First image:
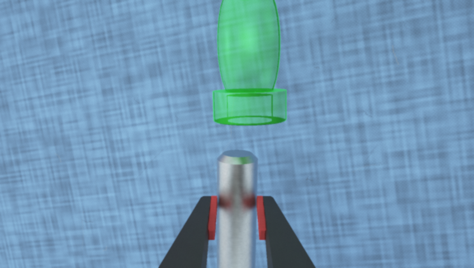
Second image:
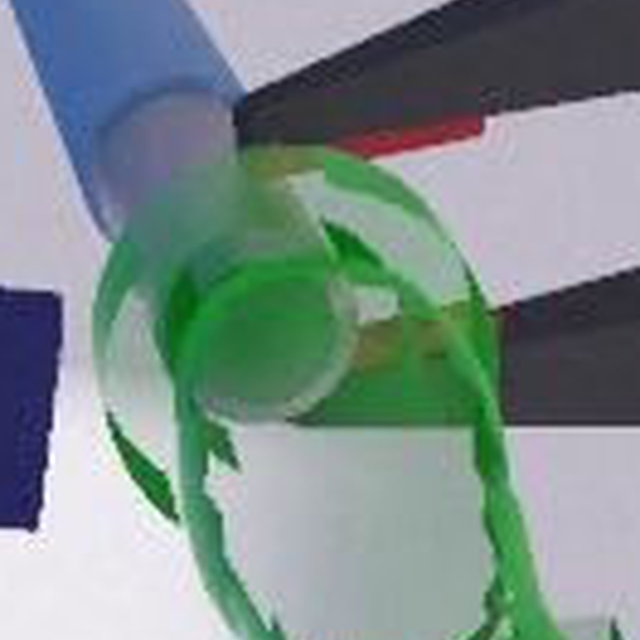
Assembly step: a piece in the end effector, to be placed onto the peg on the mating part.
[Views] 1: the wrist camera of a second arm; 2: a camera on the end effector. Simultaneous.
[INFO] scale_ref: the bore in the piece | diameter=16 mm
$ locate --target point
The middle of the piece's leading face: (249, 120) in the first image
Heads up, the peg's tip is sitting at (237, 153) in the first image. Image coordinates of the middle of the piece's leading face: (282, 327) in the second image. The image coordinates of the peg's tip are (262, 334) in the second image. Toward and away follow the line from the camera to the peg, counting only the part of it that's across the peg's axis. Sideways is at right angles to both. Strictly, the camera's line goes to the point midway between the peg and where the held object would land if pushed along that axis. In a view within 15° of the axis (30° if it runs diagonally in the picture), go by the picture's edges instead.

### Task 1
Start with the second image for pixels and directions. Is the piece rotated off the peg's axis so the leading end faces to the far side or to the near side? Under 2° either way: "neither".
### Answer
neither

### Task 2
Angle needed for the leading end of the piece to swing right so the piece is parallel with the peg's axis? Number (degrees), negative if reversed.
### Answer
-2.0

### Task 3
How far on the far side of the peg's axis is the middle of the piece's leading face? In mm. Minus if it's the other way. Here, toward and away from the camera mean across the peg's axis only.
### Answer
-4
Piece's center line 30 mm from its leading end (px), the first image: (248, 32)
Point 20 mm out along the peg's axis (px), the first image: (238, 97)
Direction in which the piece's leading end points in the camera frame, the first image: [0.02, 0.98, 0.18]
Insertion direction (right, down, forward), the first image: [-0.01, 0.98, 0.20]
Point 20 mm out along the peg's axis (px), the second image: (306, 422)
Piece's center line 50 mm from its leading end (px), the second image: (402, 624)
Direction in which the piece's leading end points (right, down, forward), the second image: [-0.19, -0.34, 0.92]
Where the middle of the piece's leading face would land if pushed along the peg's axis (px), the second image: (256, 278)
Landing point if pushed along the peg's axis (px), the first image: (249, 153)

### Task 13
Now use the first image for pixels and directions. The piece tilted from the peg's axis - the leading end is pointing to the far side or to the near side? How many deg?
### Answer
Near side, 1.5°

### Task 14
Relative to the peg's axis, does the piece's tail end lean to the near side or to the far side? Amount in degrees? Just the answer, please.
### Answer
Far side, 1.5°
